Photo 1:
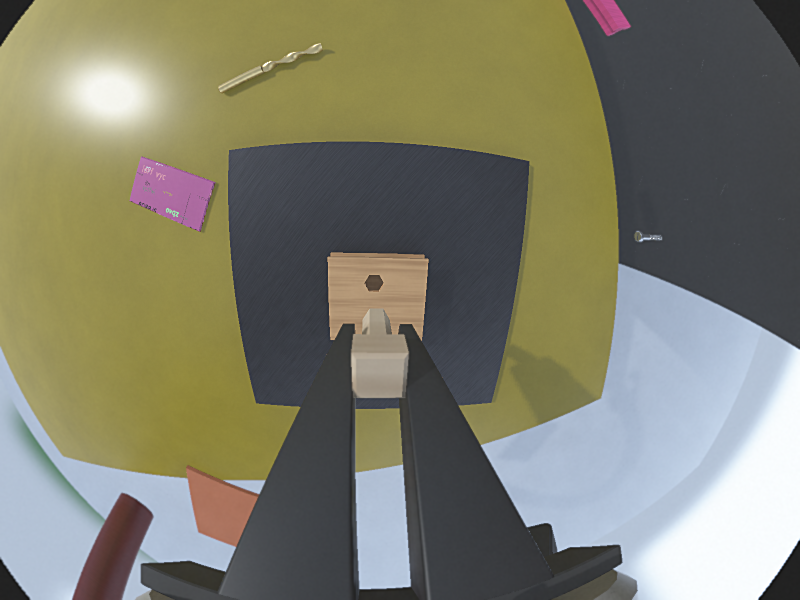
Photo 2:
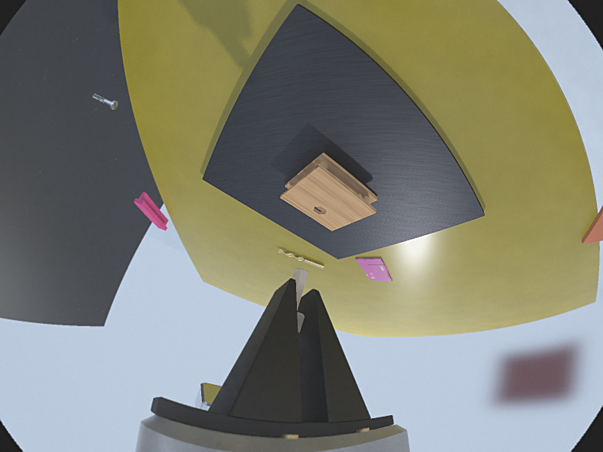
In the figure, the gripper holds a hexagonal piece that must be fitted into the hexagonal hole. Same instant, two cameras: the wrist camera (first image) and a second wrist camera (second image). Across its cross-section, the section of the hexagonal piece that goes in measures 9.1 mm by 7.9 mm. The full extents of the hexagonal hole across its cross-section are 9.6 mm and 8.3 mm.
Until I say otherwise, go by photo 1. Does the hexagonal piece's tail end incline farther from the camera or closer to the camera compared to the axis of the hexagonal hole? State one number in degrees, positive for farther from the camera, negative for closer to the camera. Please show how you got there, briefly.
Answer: If it were straight, the hexagonal piece would be seen about 23° from end-on
It's seen about 23° from end-on
Its tail end leans 23 - 23 = 0°
Answer: 0
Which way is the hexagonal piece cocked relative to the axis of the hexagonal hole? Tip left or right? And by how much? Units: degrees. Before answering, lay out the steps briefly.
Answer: Tip at (376, 318)
30 mm back along its center line: (378, 366)
If it were straight, that would be at (379, 366)
The difference has a component of 0.2 px left
At about 4.09 px/mm, that's 0.2 / 4.09 = 0.0 mm
Its tail end leans asin(0.0 / 30) = 0° that way
Answer: 0 deg
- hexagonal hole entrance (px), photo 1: (374, 283)
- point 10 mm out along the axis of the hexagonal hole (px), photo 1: (374, 289)
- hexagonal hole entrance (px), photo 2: (319, 210)
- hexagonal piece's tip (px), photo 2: (301, 270)
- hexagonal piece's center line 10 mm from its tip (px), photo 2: (297, 286)
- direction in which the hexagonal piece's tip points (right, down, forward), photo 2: [0.28, -0.83, 0.47]
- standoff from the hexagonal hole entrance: 43.9 mm
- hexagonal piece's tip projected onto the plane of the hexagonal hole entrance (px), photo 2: (319, 210)
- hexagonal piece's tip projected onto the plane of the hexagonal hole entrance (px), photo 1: (374, 283)
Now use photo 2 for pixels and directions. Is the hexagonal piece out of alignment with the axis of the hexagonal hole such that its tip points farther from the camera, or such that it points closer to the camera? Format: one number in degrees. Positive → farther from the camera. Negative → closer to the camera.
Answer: 0
